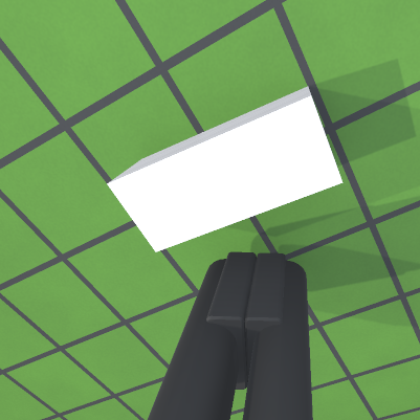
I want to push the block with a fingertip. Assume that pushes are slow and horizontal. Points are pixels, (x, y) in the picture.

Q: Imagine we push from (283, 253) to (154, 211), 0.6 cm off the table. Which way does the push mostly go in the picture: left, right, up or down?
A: left

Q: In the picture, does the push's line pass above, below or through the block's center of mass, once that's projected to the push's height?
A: Below it

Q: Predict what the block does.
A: It slides, and turns clockwise by about 30° (seen from above).
